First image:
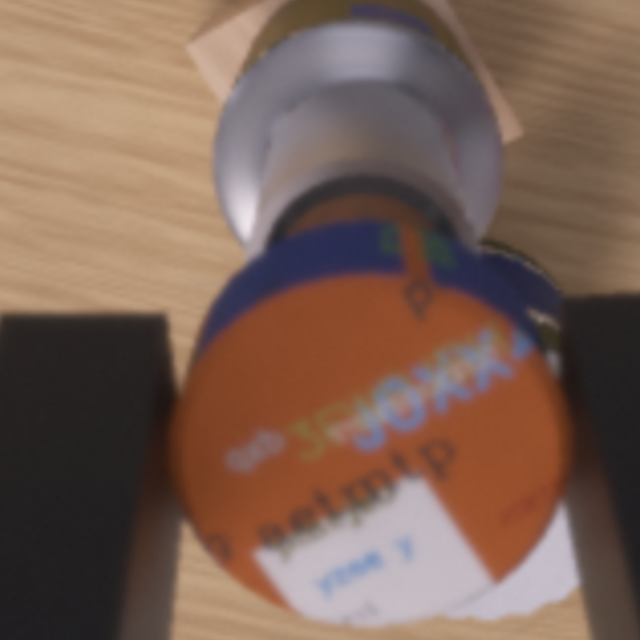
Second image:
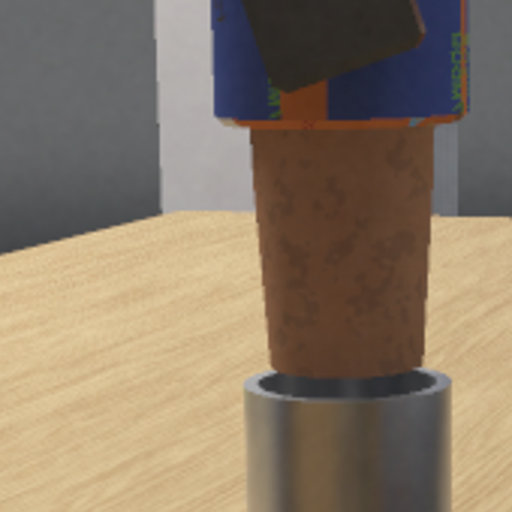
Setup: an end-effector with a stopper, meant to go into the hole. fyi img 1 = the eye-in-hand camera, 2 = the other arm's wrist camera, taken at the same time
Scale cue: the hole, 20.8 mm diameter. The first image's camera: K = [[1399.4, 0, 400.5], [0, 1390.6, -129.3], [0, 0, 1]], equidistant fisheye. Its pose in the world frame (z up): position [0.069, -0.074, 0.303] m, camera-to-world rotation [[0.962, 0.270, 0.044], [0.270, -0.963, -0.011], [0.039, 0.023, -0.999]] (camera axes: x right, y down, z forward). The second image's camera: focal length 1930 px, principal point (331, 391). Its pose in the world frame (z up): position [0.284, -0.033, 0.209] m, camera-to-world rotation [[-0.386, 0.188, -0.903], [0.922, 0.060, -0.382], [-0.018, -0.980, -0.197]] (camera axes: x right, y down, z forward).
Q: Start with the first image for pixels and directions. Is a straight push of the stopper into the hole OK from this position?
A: Yes. It's lined up and straight, so push it straight in.
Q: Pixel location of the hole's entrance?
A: (362, 271)
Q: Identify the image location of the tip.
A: (363, 278)
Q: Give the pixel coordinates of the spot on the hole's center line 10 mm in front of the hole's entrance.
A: (364, 303)
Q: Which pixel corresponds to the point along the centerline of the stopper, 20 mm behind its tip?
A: (366, 349)
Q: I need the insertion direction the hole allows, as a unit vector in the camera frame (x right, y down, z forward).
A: [-0.04, -0.02, 1.00]
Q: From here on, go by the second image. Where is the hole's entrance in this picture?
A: (347, 381)
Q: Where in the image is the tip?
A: (346, 363)
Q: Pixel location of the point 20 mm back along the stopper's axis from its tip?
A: (343, 190)
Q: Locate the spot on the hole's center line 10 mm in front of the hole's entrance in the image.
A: (345, 295)
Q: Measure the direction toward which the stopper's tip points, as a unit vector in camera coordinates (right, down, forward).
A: [0.02, 0.98, 0.20]
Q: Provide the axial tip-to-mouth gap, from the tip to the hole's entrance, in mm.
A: 2.1
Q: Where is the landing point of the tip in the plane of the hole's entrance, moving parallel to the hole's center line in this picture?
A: (347, 381)
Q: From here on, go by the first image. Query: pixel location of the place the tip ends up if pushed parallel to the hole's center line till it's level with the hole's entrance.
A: (362, 271)
